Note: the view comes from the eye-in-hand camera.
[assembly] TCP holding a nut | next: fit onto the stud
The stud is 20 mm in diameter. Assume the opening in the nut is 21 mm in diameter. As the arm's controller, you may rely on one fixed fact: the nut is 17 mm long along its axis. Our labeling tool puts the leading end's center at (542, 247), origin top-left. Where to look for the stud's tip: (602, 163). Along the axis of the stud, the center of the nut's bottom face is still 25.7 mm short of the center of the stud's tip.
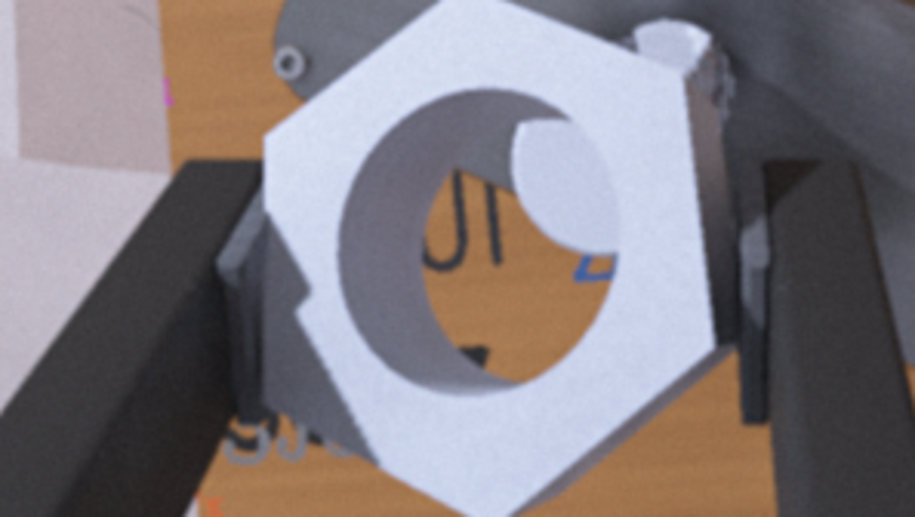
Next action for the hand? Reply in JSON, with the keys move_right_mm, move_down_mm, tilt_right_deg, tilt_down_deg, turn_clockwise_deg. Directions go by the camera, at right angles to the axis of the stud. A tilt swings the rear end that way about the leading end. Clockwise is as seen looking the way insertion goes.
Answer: {"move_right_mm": 0.9, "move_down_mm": -2.2, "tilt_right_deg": 5, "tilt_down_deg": 16, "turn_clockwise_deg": 0}
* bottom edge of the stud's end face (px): (602, 252)
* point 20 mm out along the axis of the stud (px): (566, 206)
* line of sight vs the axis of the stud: 14 deg
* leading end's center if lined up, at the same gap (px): (553, 221)
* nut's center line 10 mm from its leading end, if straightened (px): (515, 280)
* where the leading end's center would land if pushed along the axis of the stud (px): (594, 184)
